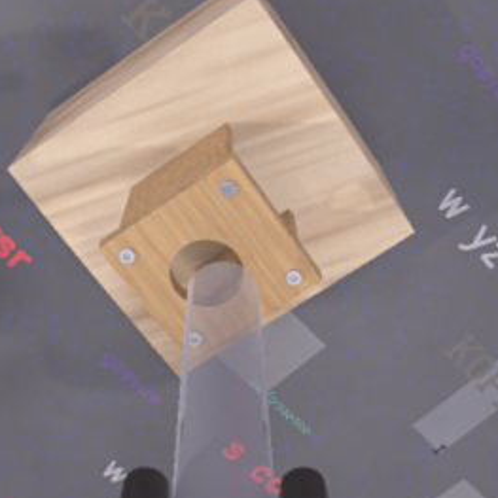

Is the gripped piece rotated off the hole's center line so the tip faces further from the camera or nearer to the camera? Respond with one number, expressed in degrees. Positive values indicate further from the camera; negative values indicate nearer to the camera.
0

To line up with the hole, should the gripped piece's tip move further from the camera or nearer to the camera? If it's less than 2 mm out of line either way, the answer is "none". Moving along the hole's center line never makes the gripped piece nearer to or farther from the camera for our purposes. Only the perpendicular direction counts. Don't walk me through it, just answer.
Further

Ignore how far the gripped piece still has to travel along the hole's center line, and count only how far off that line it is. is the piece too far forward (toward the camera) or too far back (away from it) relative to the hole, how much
too far forward, 7.6 mm

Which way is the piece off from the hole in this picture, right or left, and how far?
Right, 4.0 mm

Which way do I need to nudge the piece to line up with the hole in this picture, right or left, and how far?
Left, 4.0 mm

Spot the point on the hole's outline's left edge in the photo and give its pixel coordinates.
(169, 272)

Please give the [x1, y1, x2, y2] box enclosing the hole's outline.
[169, 239, 243, 306]

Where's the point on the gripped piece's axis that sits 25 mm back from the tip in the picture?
(223, 347)

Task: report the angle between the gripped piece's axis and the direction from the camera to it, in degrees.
27

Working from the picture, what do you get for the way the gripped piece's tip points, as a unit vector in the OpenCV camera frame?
[0.00, -0.35, 0.94]

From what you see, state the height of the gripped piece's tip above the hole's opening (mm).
25.0

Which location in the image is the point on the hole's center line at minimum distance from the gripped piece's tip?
(204, 320)
